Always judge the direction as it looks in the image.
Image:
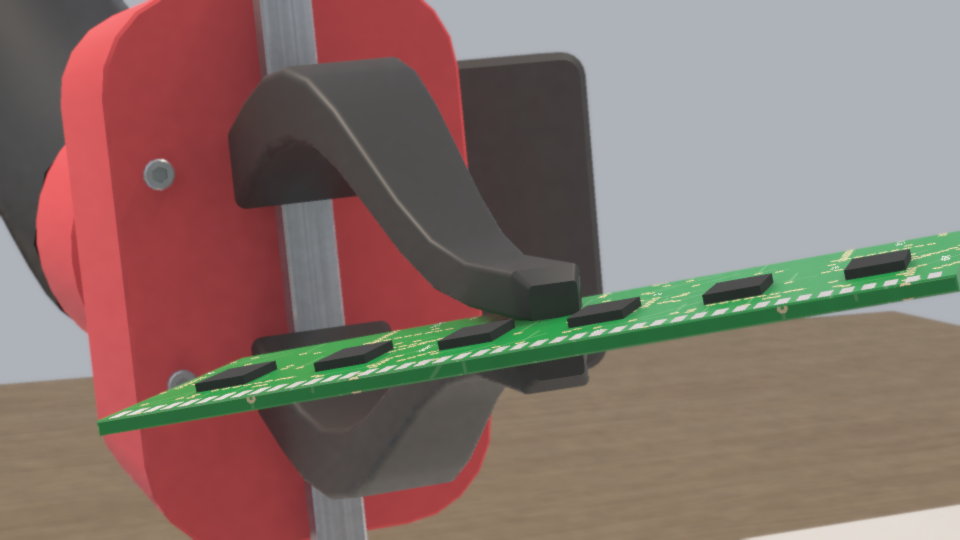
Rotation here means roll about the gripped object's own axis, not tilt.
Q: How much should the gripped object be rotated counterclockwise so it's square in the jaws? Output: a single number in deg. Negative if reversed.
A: -7
